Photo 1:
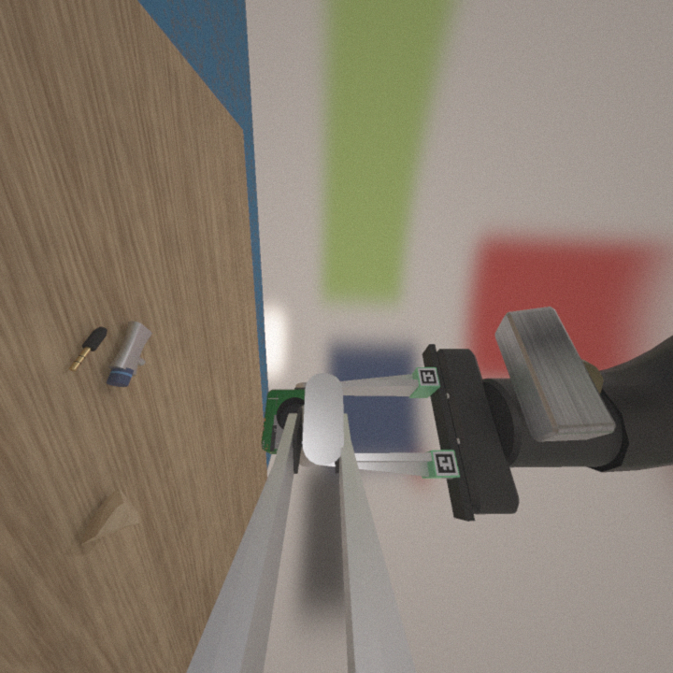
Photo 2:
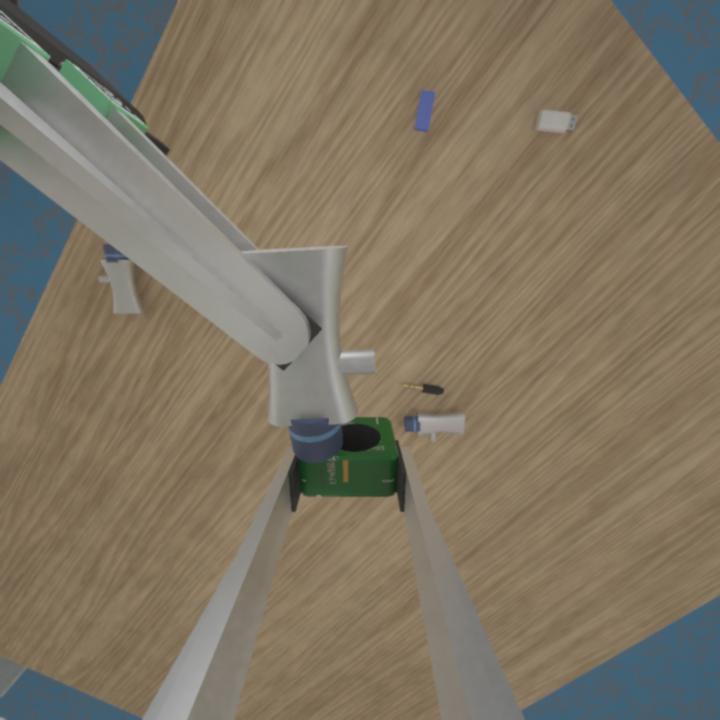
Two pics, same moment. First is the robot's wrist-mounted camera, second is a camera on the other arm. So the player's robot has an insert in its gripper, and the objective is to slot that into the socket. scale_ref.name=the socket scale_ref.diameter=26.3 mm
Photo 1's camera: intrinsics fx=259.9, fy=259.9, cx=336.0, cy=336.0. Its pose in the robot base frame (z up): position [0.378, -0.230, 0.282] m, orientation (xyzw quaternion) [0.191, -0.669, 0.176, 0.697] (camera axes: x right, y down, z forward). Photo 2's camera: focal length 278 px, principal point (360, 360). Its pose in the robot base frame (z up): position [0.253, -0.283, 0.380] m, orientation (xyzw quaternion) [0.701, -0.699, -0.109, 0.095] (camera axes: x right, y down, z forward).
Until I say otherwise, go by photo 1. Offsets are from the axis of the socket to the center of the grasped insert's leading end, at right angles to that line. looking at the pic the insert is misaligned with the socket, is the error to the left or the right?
to the right
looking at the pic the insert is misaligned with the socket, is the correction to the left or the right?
to the left
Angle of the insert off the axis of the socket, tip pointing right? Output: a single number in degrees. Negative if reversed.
-9
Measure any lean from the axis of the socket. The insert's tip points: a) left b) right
a
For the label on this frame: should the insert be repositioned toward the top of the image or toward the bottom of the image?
Top
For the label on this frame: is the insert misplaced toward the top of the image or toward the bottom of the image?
Bottom
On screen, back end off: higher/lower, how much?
Lower, 3°
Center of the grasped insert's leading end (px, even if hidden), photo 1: (306, 437)
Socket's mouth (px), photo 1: (293, 414)
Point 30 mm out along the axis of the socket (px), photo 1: (288, 403)
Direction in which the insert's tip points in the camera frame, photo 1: [-0.19, 0.45, 0.87]
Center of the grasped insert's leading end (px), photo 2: (318, 444)
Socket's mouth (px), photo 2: (354, 436)
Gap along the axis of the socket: 2.0 mm
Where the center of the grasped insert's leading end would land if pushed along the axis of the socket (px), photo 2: (318, 448)
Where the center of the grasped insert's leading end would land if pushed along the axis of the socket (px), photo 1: (306, 437)
